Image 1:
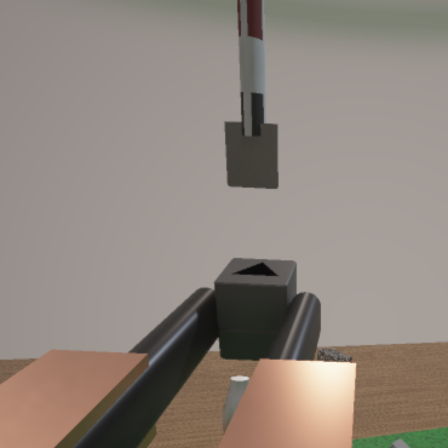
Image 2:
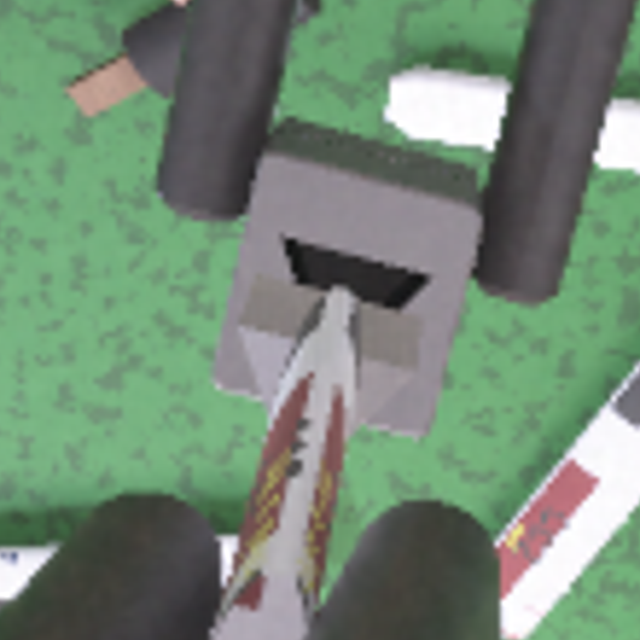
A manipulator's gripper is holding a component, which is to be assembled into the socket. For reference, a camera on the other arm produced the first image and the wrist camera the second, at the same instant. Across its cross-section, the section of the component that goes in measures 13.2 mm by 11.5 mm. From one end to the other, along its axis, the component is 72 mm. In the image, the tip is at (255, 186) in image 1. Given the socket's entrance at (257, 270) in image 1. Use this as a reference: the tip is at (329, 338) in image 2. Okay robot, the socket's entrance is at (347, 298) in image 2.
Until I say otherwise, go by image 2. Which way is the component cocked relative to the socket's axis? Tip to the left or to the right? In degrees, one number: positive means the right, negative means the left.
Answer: 1

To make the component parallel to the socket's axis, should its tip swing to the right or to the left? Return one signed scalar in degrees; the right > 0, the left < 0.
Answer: -1

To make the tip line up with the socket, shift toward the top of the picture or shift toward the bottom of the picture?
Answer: Down

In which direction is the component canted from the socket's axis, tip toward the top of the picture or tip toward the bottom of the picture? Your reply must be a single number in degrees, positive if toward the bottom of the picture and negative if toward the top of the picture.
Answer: -3

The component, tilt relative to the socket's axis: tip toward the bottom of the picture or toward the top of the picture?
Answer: Up
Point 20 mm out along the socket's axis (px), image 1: (254, 201)
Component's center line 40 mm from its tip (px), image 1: (251, 13)
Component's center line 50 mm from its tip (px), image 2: (279, 561)
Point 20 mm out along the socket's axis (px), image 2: (338, 347)
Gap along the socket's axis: 24 mm
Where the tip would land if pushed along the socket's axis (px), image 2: (341, 280)
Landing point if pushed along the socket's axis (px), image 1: (259, 272)
